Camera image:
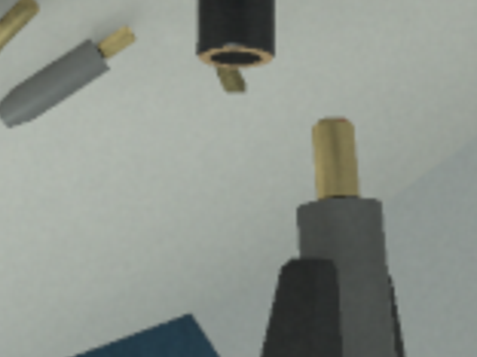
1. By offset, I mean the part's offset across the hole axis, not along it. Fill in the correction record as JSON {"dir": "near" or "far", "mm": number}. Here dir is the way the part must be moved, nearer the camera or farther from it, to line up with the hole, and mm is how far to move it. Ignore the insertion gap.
{"dir": "near", "mm": 26.4}
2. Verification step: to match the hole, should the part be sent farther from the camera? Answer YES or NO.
NO
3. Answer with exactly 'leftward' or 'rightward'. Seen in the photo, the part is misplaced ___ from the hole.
rightward
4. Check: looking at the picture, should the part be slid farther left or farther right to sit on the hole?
Farther left
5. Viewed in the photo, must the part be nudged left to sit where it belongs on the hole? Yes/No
Yes
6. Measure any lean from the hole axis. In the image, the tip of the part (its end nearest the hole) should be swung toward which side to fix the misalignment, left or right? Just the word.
right
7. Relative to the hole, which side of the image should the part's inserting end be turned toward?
Right
